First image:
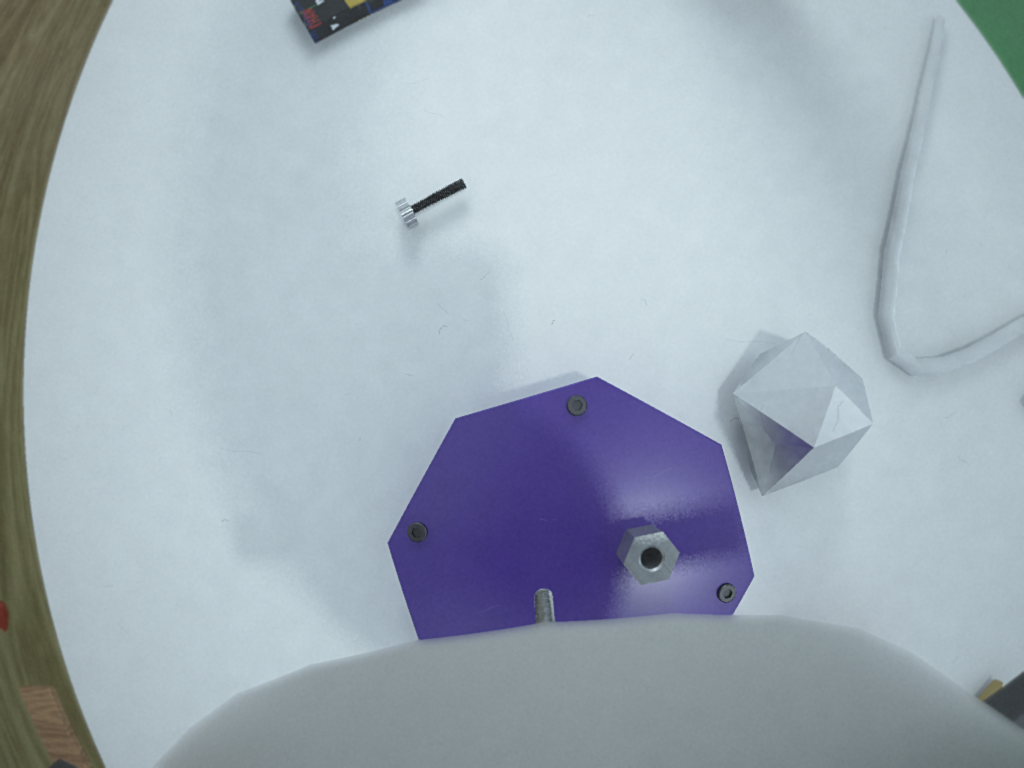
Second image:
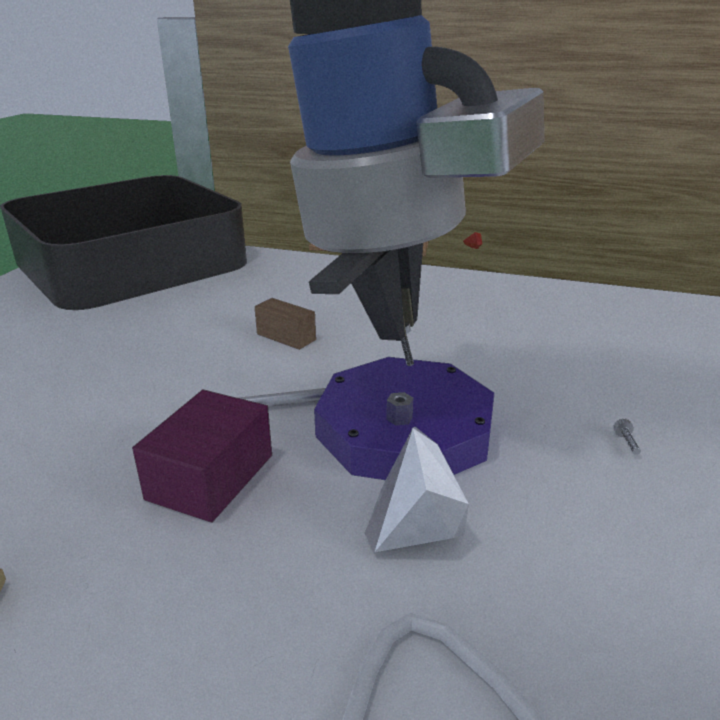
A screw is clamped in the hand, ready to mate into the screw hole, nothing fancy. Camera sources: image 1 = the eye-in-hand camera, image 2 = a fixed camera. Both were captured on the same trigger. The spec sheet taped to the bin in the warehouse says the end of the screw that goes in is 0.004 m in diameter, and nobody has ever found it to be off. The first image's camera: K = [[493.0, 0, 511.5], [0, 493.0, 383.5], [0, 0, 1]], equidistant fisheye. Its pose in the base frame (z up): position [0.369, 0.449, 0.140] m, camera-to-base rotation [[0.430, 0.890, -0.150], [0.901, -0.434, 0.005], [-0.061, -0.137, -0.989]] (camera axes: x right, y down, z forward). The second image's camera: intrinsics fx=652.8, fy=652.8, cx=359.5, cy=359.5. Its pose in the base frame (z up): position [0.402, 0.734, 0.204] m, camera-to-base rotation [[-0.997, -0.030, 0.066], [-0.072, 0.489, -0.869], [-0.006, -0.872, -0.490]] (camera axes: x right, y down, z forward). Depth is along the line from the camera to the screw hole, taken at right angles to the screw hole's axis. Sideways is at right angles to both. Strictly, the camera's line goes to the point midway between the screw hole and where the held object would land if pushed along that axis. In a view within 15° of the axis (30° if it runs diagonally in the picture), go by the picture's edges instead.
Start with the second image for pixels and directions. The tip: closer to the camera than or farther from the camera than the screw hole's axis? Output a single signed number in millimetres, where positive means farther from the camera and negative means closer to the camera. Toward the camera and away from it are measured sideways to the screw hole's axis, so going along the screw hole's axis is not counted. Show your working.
The second image: tip at (410, 364), screw hole at (400, 399)
The first image: tip at (543, 595), screw hole at (651, 558)
Let g be the gap along the axis, d the offset away from the second image's camera, and s the offset to the right in the second image
s ≈ 4.7 mm
In the second image it looks 18.2 mm out along the axis: 0.84 g + 0.54 d = 18.2
In the first image it looks 22.0 mm across the axis (down is positive): 0.94 d - 0.34 s = 22.0
Solving: g = 5.5 mm, d = 25.1 mm
Answer: 25.1

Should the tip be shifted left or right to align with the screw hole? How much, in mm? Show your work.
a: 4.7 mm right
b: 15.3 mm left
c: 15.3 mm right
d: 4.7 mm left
Tip at (410, 364), screw hole at (400, 399)
Gap along the axis ≈ 5.5 mm
Pushed straight in, it lands at (410, 373)
Its miss has a component of 9.2 px right
Scale that way ≈ 1.96 px/mm
Offset = 9.2 / 1.96 = 4.7 mm
Answer: d

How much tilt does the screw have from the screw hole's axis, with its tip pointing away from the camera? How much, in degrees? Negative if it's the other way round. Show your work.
If it were straight, the screw would be seen about 60° from end-on
It's seen about 66° from end-on
Its back end leans 66 - 60 = 6° farther from the camera, so its tip points closer to the camera
Answer: -6

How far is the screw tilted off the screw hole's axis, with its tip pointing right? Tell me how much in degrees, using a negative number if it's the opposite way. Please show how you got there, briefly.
Tip at (410, 364)
10 mm back along its center line: (406, 347)
If it were straight, that would be at (411, 347)
The difference has a component of 5.0 px left
At about 1.94 px/mm, that's 5.0 / 1.94 = 2.6 mm
Its back end leans asin(2.6 / 10) = 15° that way, so its tip points right
Answer: 15
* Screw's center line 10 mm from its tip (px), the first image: (544, 621)
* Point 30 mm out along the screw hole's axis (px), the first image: (689, 594)
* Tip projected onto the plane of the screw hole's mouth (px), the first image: (543, 588)

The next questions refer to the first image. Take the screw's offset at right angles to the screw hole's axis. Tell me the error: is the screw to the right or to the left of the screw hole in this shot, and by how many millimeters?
To the left, 25.2 millimeters

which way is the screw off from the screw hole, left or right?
left
